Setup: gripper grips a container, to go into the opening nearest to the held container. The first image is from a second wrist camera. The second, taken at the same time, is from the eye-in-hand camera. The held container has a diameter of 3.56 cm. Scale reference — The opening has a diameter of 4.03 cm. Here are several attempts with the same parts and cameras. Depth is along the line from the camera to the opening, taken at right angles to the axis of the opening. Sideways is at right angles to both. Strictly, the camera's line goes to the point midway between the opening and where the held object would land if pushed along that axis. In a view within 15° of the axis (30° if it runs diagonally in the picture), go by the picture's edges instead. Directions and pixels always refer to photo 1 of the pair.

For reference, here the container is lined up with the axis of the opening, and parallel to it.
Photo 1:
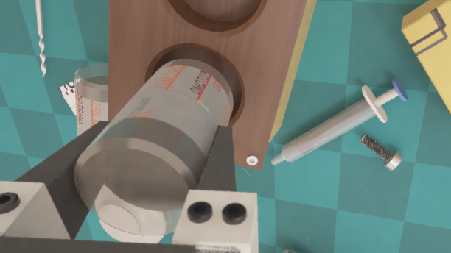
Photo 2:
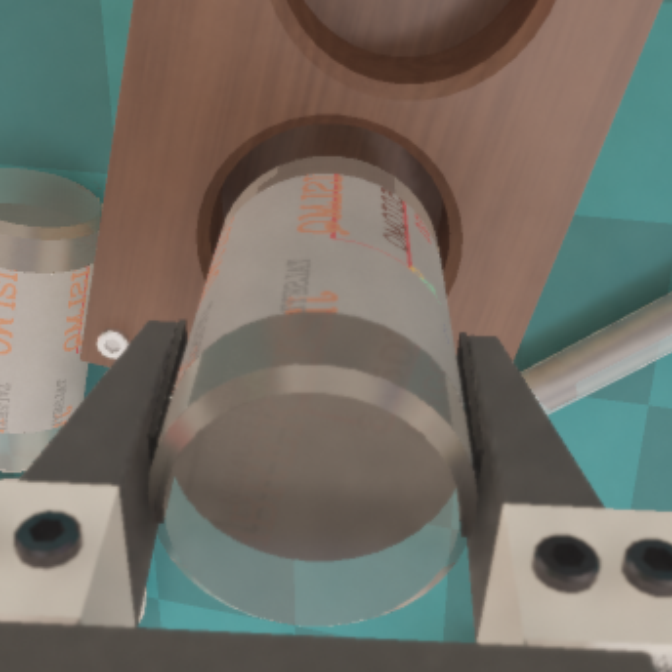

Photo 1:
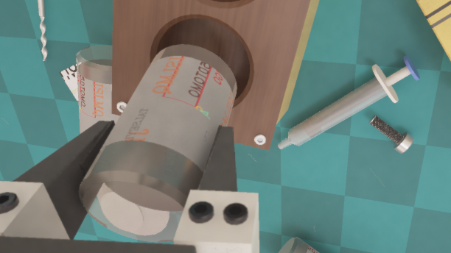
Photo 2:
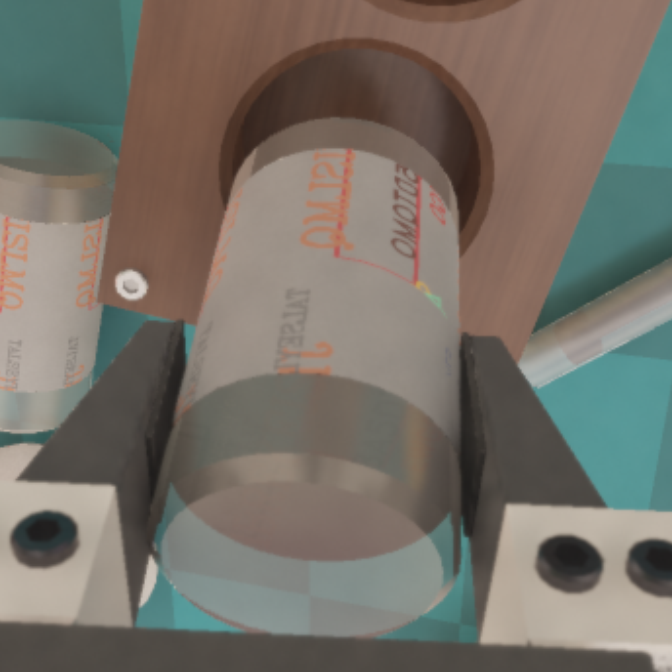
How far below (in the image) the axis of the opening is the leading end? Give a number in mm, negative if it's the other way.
2.8

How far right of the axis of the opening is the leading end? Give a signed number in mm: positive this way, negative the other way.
-1.8

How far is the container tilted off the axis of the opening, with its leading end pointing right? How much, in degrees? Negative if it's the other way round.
3

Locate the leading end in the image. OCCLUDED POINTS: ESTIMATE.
(195, 79)

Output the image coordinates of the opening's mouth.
(202, 67)

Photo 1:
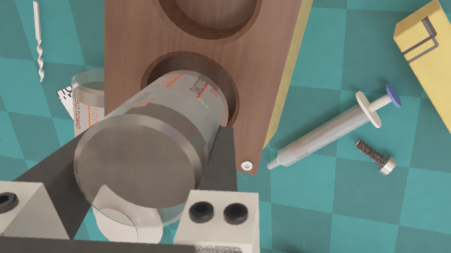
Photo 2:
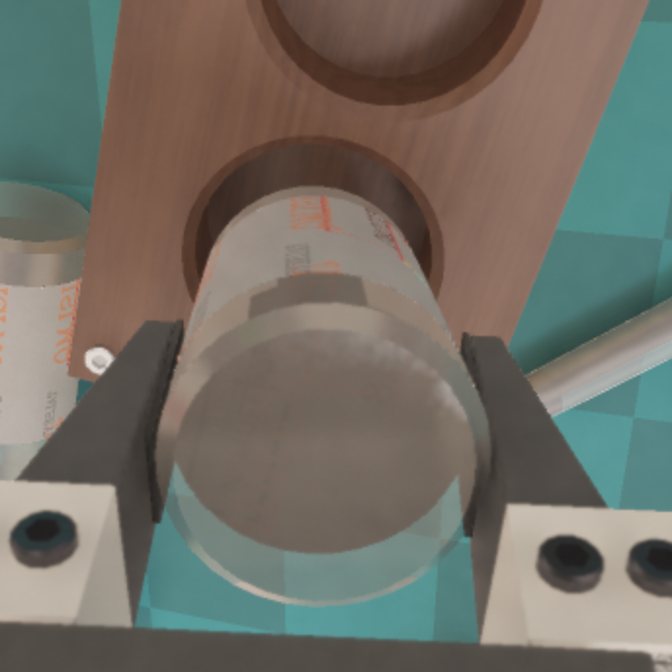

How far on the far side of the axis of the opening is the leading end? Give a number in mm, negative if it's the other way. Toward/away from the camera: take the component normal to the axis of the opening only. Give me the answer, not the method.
2.1

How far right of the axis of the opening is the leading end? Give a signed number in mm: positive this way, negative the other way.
1.4

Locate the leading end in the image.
(188, 109)

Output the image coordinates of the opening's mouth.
(190, 99)

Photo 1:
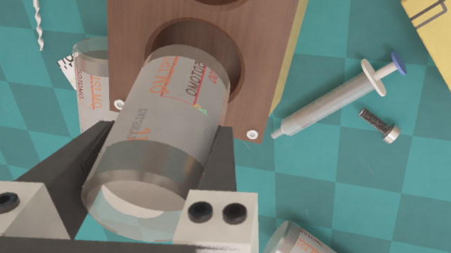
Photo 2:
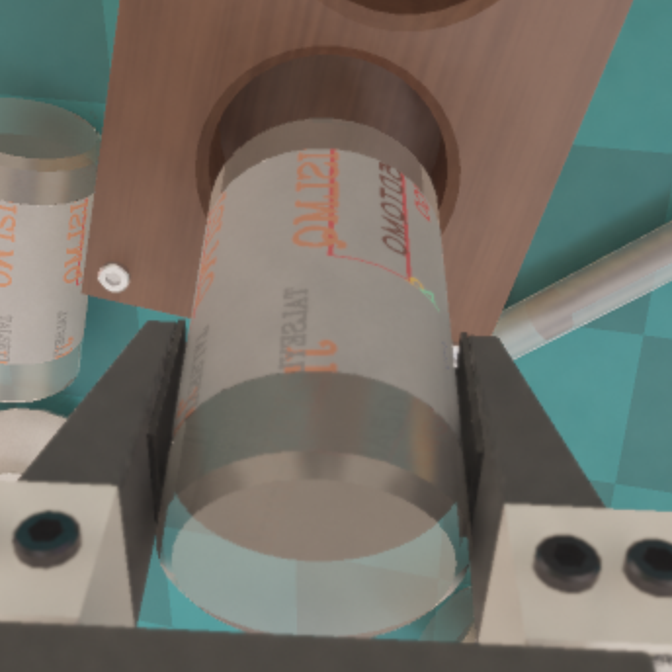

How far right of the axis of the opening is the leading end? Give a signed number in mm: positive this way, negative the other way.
-0.2

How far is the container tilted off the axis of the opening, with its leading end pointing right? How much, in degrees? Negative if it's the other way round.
-6

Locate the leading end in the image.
(188, 79)

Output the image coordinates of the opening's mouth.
(195, 67)

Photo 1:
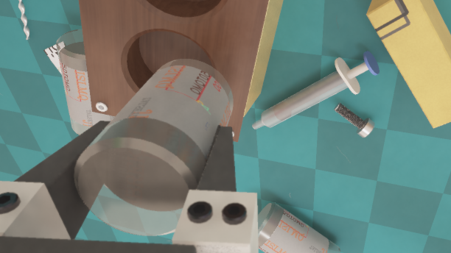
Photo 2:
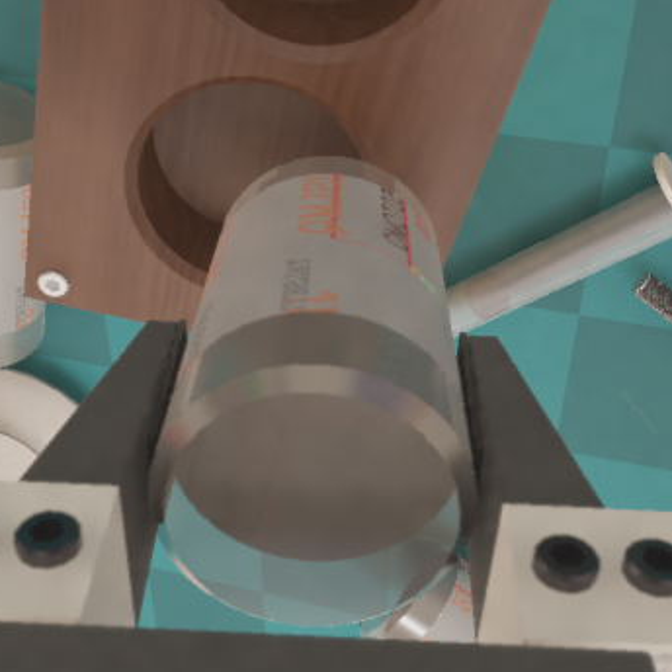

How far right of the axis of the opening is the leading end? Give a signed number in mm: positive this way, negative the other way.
12.7

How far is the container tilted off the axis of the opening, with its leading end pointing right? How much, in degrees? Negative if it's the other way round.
5

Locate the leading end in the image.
(192, 97)

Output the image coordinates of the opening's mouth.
(170, 74)
